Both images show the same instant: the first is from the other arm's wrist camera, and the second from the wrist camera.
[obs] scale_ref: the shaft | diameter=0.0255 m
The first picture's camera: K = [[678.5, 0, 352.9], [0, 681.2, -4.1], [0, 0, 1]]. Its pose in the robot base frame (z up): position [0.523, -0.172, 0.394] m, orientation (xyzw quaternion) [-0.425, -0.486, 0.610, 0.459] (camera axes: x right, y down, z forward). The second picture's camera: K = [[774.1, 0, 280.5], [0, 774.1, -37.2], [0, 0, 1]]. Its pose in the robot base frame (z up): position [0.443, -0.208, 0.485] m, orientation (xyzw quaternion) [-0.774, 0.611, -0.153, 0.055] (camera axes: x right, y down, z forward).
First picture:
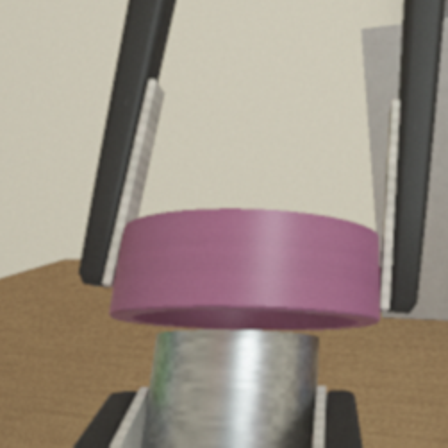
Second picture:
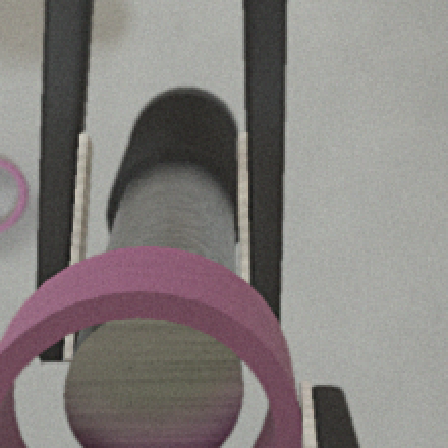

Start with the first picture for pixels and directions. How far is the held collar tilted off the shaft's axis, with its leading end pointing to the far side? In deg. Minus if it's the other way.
0
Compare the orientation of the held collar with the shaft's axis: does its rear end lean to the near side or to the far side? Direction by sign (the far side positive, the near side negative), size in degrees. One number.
0
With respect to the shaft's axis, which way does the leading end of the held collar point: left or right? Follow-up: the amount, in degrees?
0°
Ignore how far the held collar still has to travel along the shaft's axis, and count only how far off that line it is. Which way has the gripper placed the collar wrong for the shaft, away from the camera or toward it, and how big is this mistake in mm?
Toward the camera, 2 mm.
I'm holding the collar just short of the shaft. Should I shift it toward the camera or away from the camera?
I should shift it away from the camera.
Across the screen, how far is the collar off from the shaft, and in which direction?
1 mm to the right
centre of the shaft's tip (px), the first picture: (239, 336)
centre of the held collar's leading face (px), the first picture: (247, 321)
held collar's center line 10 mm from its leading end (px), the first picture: (252, 254)
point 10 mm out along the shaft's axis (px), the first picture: (244, 268)
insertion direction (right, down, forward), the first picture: [-0.01, 0.87, -0.50]
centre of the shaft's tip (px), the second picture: (154, 393)
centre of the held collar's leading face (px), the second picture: (144, 391)
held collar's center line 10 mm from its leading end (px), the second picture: (136, 440)
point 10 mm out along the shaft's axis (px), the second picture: (148, 442)
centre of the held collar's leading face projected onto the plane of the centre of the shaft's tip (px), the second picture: (145, 382)
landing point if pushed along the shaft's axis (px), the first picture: (246, 335)
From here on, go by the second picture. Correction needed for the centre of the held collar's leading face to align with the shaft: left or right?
right
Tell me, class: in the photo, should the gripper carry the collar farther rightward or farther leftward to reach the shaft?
It should carry it farther rightward.
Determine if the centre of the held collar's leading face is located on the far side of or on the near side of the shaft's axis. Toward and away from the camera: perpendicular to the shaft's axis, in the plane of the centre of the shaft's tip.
near side
